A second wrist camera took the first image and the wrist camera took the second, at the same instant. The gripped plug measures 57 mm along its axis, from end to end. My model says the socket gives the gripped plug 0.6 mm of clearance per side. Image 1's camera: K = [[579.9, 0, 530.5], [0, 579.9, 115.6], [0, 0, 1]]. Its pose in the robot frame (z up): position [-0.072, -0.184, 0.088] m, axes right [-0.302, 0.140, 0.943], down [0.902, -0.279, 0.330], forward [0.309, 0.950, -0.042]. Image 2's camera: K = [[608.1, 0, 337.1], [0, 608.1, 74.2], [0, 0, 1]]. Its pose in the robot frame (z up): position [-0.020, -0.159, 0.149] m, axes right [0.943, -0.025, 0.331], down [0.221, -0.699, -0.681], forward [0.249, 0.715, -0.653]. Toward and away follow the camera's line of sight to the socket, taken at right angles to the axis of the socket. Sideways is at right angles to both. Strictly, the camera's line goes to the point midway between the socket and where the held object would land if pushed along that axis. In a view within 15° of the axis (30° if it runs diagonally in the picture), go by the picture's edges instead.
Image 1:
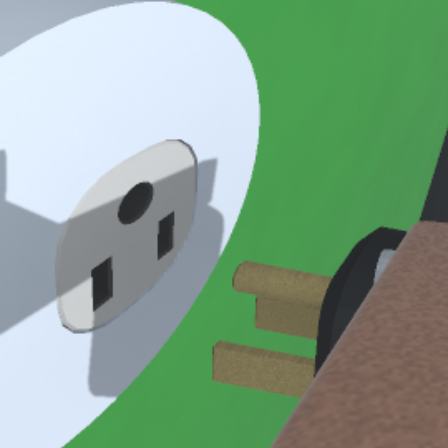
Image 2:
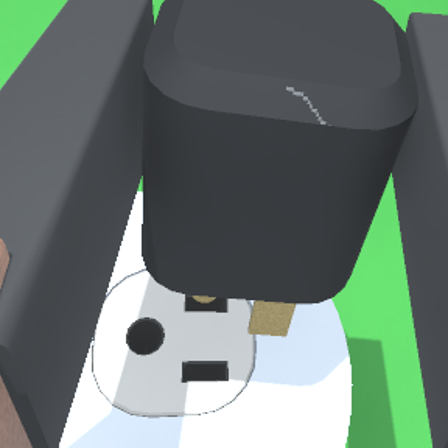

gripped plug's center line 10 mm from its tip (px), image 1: (298, 318)
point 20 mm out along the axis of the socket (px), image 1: (254, 277)
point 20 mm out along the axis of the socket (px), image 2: (197, 287)
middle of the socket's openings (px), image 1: (136, 233)
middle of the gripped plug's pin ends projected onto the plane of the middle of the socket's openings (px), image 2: (218, 335)
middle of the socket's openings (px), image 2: (178, 335)
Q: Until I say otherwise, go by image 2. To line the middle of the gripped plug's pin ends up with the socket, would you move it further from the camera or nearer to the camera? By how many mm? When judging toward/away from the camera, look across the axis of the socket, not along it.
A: nearer, 3.1 mm
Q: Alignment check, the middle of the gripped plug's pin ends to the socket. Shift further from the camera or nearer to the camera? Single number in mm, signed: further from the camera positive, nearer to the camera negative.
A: -3.1
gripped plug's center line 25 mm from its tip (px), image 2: (257, 202)
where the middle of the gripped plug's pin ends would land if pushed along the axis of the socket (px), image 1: (136, 269)
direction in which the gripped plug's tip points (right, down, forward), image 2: [-0.20, 0.76, 0.62]
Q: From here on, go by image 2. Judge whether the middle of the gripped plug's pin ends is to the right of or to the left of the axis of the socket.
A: right
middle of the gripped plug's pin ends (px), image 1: (237, 306)
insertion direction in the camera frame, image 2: [-0.33, 0.68, 0.65]
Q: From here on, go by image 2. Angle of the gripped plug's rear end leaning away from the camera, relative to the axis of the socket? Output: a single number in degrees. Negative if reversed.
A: 2
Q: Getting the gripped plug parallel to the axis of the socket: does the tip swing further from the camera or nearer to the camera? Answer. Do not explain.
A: further
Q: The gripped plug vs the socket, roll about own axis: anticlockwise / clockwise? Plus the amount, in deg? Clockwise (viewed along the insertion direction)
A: clockwise, 8 deg
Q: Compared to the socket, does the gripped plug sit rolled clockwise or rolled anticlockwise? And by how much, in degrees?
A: clockwise, 8 deg
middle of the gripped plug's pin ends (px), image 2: (239, 294)
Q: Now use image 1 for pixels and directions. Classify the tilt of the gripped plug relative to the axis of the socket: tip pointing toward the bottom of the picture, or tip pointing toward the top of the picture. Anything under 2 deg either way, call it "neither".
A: down
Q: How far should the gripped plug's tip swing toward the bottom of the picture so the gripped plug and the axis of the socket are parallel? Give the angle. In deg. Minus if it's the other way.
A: -9
